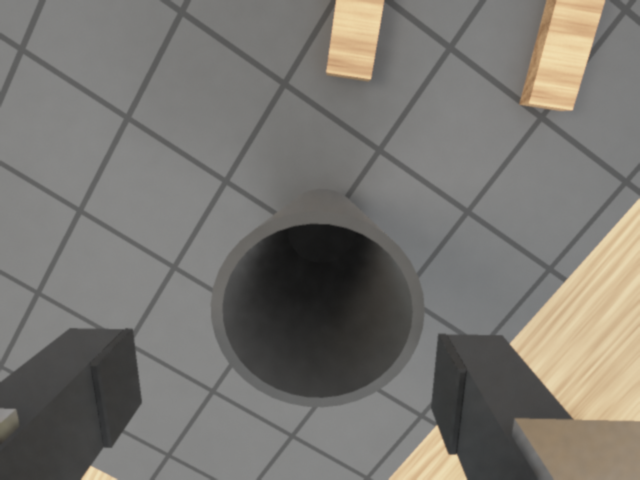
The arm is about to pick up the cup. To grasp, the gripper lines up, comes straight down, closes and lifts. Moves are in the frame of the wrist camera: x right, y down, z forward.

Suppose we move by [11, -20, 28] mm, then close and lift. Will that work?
Yes

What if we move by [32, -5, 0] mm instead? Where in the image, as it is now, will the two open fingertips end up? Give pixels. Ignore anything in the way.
[262, 345] and [558, 350]

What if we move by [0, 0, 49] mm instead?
[196, 326] and [397, 329]

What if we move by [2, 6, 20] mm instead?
[172, 363] and [421, 368]

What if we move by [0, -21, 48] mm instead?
[195, 271] and [398, 274]
